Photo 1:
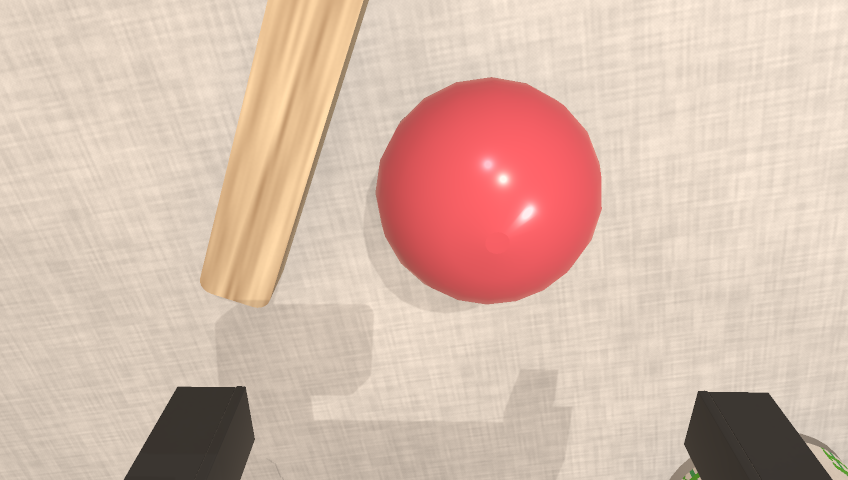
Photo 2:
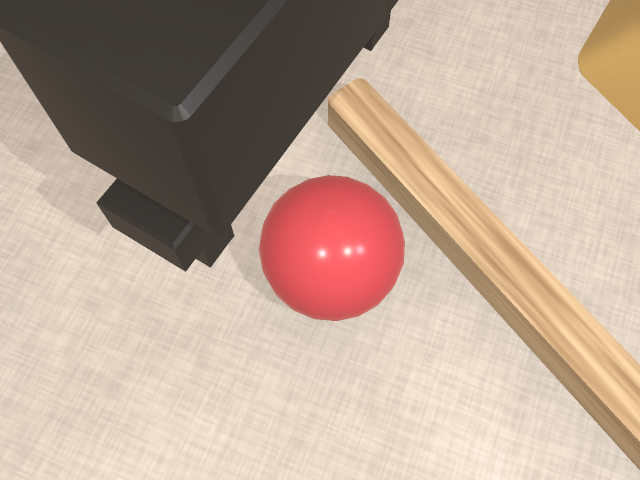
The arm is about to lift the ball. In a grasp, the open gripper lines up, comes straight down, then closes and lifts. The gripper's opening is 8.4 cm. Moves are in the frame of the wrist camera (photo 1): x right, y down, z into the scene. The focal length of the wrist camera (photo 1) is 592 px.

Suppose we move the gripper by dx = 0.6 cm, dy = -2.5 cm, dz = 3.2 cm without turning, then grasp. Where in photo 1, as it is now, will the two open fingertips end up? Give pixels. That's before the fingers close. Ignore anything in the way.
(312, 273) and (653, 276)

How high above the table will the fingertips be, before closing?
4.9 cm

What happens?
It slips out of the fingers as they lift.
